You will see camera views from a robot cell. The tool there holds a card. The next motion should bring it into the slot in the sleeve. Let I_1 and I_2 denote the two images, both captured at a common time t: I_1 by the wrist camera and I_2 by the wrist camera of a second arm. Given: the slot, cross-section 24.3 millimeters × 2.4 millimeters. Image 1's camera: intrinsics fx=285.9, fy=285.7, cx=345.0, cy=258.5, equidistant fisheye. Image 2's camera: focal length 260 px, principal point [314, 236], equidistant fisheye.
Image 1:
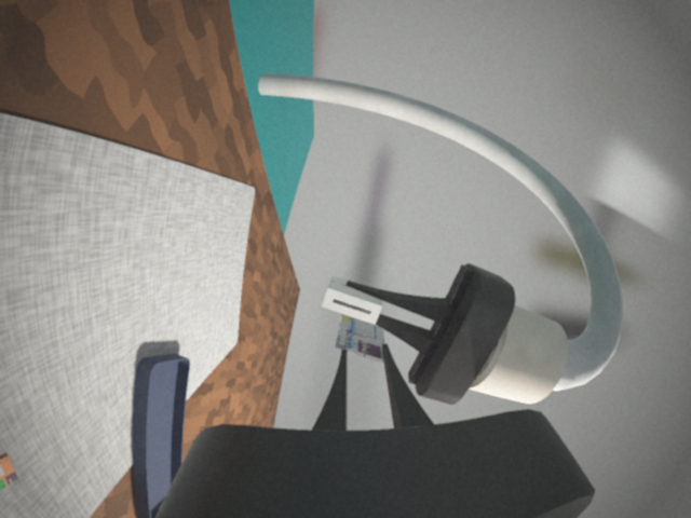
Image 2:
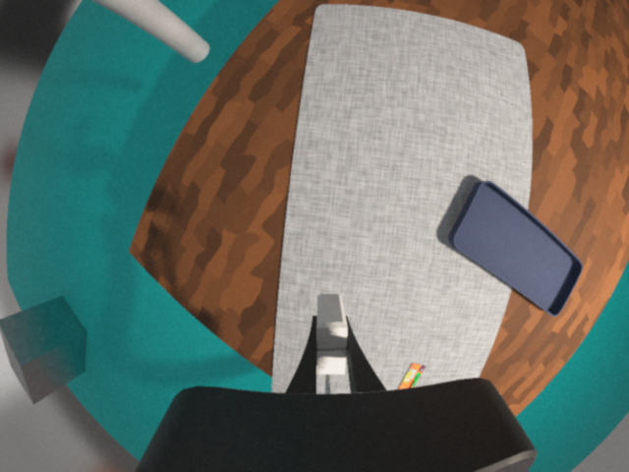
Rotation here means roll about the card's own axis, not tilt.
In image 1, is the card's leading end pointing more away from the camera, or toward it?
away
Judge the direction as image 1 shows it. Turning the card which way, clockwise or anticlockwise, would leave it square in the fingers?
anticlockwise
